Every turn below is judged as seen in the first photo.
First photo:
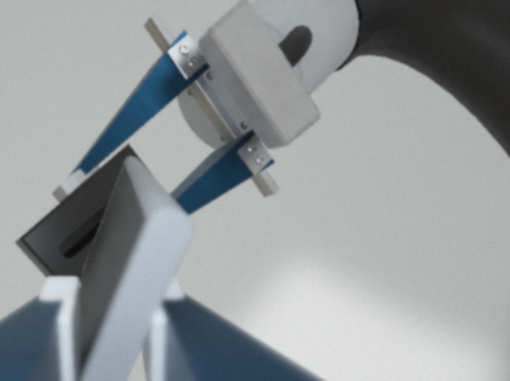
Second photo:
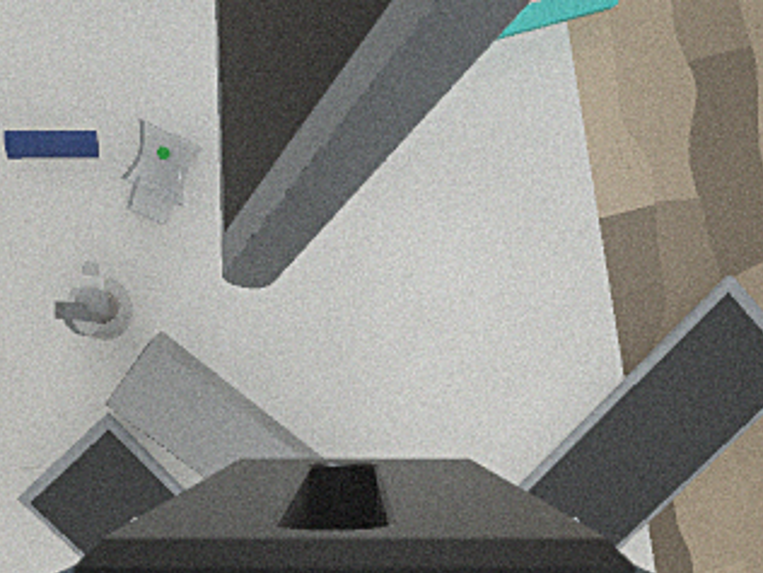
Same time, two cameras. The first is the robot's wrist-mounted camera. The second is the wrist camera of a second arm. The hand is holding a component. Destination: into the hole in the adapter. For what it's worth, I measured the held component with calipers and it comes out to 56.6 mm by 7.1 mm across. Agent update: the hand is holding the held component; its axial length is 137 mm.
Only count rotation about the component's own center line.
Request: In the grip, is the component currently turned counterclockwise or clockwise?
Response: Clockwise
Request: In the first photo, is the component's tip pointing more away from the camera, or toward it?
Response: Away
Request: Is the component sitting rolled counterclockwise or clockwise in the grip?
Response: Clockwise
